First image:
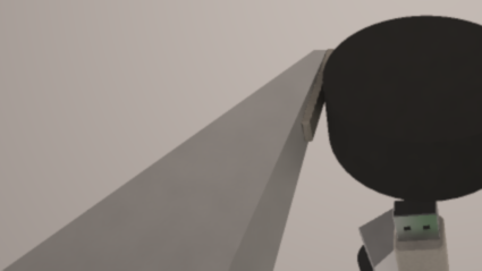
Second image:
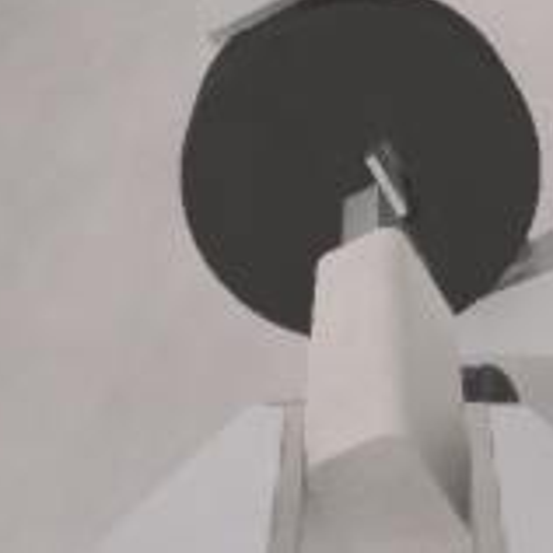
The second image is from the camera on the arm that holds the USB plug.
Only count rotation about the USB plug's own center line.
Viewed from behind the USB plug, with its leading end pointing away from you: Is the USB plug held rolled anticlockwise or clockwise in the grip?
anticlockwise
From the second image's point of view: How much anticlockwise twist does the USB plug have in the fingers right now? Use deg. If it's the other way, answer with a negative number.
+28
